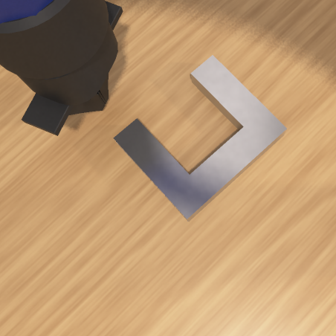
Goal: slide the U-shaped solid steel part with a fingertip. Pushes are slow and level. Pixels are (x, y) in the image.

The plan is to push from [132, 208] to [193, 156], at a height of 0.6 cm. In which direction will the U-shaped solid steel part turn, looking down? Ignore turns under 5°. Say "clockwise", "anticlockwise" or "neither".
neither
